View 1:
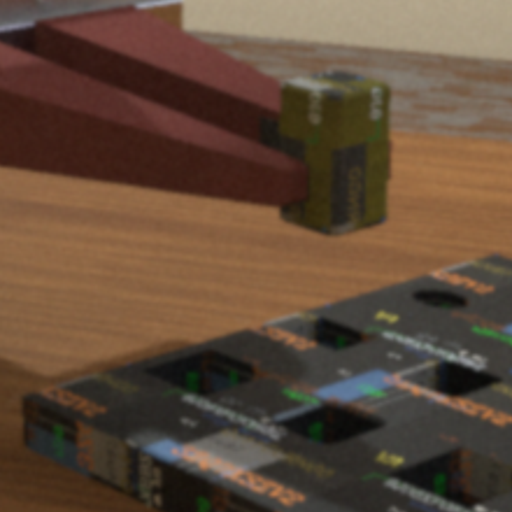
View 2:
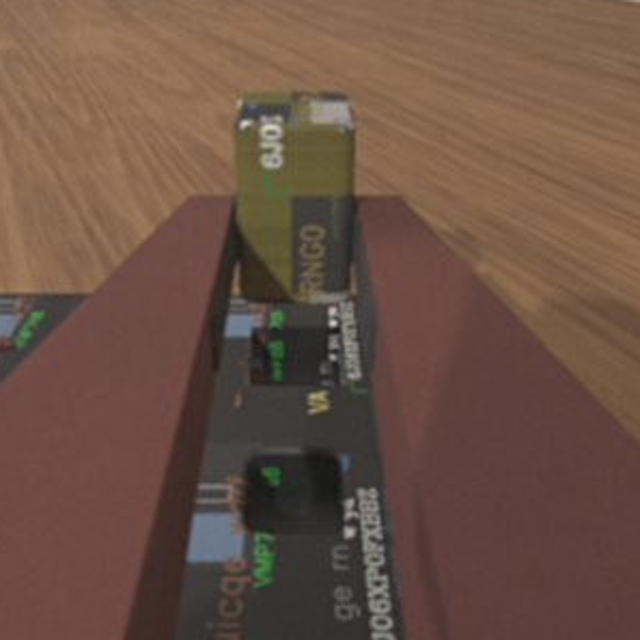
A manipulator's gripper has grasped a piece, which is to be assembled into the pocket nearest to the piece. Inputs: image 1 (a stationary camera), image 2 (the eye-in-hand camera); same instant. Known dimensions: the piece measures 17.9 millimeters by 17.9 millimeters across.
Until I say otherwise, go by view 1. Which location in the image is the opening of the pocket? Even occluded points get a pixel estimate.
(328, 421)

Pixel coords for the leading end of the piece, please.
(333, 221)

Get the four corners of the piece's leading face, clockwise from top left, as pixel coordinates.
(279, 220), (333, 206), (386, 223), (332, 237)

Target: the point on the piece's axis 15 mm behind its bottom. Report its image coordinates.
(334, 153)

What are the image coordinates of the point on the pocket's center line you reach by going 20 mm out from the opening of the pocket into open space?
(330, 336)

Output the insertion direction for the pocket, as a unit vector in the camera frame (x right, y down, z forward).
[-0.02, 0.91, 0.42]

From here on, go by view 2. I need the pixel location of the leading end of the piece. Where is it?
(295, 277)

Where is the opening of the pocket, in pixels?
(294, 487)

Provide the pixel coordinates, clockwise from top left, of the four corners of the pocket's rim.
(248, 450), (341, 450), (347, 529), (241, 529)

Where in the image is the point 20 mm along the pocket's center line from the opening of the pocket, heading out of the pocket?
(294, 404)

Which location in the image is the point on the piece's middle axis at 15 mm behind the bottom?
(294, 196)

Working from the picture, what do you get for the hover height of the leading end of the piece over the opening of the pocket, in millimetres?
46.3

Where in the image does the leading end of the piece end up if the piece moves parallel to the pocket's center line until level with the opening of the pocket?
(295, 485)

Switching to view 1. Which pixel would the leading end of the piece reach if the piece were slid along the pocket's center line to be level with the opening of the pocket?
(329, 422)

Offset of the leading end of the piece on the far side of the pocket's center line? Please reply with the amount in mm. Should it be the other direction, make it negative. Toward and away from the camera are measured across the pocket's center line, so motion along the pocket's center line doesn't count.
-0.5

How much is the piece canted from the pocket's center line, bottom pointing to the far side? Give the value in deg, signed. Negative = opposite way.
0.0

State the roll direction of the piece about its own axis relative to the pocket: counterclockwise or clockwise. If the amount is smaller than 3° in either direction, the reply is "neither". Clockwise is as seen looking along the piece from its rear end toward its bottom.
neither

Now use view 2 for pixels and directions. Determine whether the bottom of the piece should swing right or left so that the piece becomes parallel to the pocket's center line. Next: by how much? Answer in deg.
0.0°
